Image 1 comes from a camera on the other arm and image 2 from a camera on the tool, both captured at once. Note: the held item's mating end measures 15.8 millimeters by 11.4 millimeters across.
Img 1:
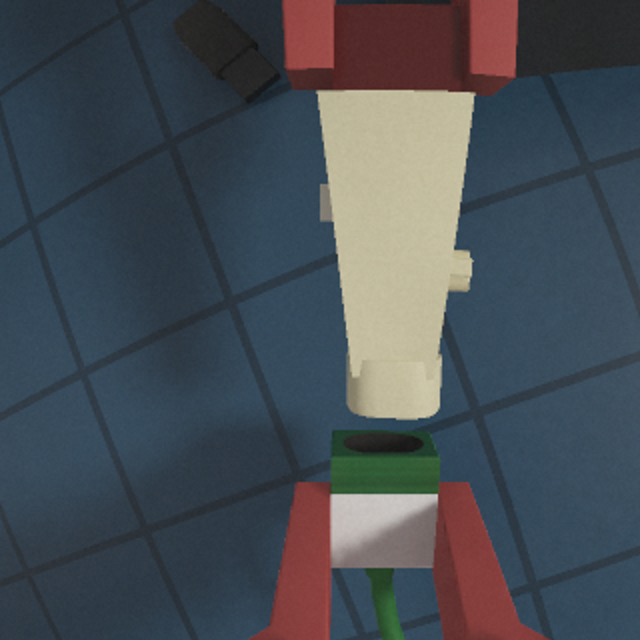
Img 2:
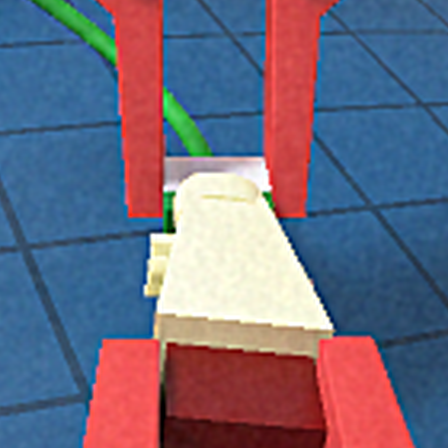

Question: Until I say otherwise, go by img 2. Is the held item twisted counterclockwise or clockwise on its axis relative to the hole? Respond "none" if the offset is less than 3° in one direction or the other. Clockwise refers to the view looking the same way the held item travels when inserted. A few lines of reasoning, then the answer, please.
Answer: Across its leading end, its midline runs from (177, 197) to (261, 206)
Matched to the hole, that would run from (177, 201) to (262, 201)
So it's rolled about 7° clockwise
So: clockwise

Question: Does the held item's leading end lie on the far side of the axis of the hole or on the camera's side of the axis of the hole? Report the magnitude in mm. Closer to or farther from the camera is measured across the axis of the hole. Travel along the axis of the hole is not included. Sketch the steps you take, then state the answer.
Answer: Img 2: leading end at (219, 201), hole at (218, 246)
Img 1: leading end at (393, 408), hole at (383, 442)
Let g be the gap along the axis, d the offset away from img 2's camera, and s the offset to the right in img 2
s ≈ 1.0 mm
In img 2 it looks -7.7 mm out along the axis: 0.48 g + 0.88 d = -7.7
In img 1 it looks 5.9 mm out along the axis: 0.94 g + 0.33 d - 0.06 s = 5.9
Solving: g = 11.6 mm, d = -15.1 mm
So: 15.1 mm to the camera's side

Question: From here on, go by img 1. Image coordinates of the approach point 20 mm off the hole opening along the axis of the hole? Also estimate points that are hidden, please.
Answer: (385, 343)

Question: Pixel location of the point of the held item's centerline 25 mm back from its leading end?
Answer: (396, 261)

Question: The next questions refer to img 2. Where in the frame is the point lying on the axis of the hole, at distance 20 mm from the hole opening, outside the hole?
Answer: (222, 300)

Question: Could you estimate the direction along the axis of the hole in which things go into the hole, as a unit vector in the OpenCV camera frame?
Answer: [0.01, -0.53, 0.85]

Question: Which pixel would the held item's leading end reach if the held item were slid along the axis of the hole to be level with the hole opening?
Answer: (217, 174)

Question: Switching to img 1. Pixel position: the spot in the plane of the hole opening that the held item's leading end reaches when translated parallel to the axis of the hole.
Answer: (391, 471)
